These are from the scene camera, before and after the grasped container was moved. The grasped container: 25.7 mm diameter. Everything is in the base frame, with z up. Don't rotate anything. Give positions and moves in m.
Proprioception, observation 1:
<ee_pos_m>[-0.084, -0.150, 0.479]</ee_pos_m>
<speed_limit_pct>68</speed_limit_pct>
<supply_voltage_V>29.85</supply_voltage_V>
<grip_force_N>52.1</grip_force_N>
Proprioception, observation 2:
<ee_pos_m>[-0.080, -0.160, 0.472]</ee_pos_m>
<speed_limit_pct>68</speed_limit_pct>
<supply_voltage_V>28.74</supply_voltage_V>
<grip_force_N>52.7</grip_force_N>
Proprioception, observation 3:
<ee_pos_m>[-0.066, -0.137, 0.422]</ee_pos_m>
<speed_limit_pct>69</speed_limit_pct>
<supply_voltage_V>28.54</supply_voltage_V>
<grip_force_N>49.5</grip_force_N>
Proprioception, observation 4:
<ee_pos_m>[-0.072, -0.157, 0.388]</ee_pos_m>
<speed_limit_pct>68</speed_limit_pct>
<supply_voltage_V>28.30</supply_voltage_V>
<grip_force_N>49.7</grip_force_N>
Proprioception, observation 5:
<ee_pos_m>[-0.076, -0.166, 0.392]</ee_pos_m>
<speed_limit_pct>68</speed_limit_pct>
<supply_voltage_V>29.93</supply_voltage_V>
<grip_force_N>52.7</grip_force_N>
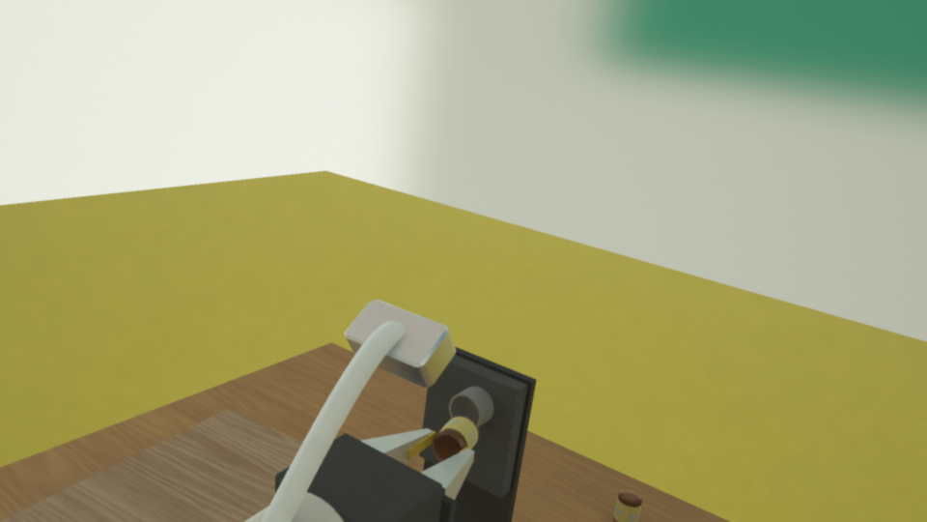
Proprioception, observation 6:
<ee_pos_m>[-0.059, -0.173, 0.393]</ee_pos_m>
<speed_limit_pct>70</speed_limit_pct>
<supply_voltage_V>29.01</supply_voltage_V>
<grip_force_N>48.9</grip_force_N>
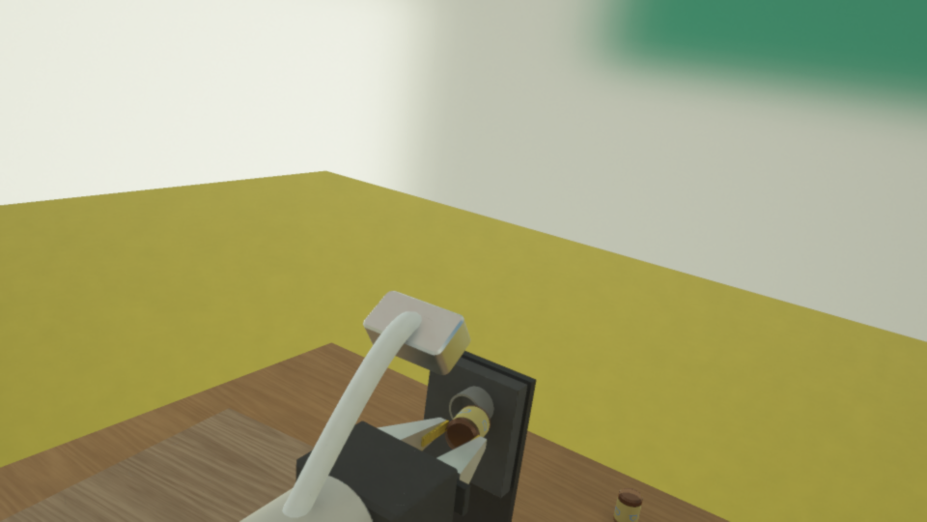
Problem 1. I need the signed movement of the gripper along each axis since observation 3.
[0.007, -0.036, -0.029]
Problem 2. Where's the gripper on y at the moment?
-0.173 m
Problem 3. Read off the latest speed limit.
70%
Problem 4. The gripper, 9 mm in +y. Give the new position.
[-0.059, -0.164, 0.393]
